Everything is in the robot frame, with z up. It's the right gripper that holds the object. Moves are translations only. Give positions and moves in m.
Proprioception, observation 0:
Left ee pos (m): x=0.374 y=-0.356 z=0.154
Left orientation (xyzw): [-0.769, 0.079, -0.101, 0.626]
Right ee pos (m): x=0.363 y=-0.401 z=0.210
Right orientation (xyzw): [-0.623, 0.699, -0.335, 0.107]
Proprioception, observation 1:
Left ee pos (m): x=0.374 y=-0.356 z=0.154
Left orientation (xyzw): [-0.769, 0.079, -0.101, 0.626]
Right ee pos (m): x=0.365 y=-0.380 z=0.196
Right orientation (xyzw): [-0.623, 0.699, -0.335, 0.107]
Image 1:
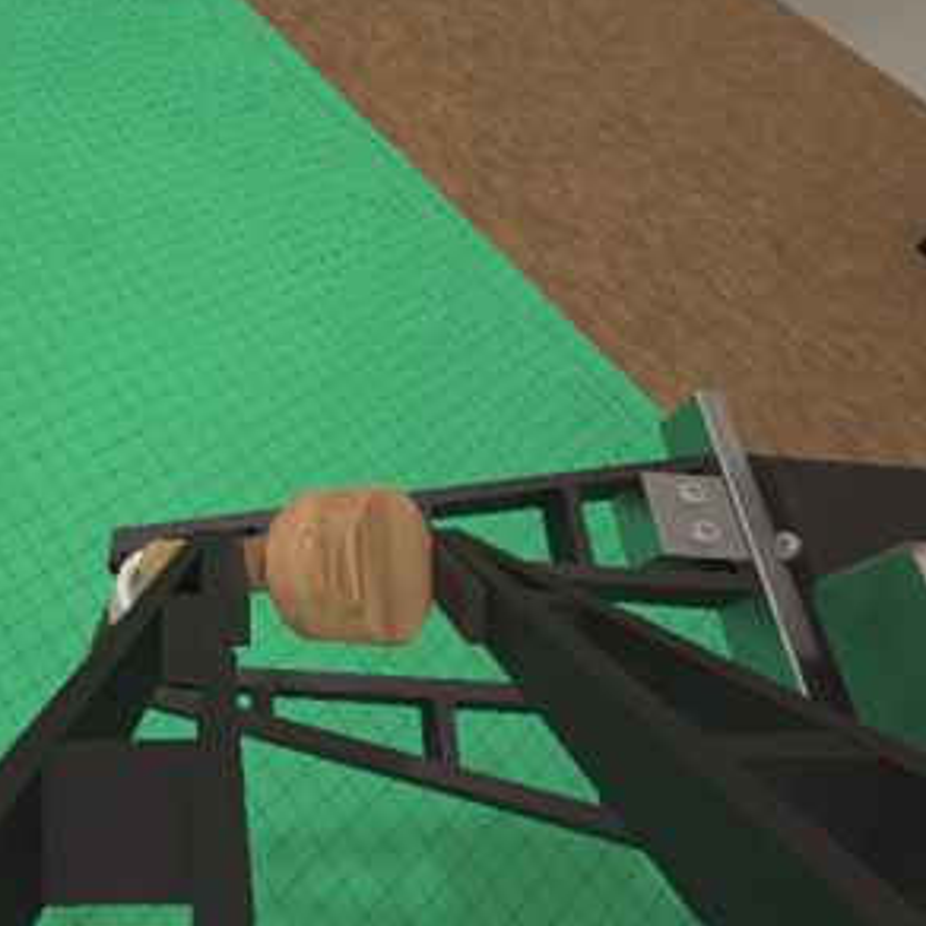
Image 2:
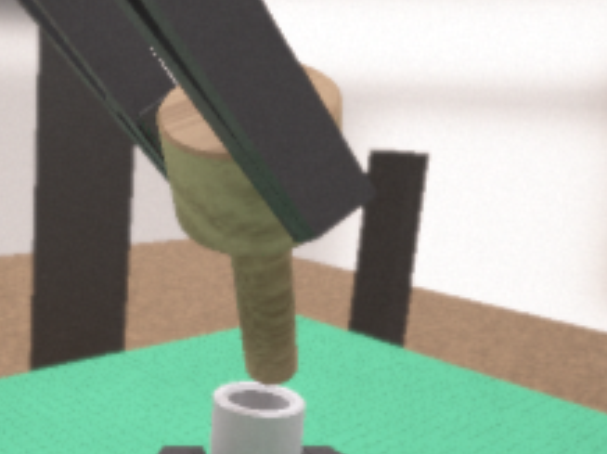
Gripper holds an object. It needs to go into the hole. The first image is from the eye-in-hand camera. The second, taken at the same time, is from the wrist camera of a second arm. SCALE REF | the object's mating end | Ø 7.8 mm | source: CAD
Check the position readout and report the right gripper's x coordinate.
0.365
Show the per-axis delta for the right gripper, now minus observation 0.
x=0.002 y=0.021 z=-0.014
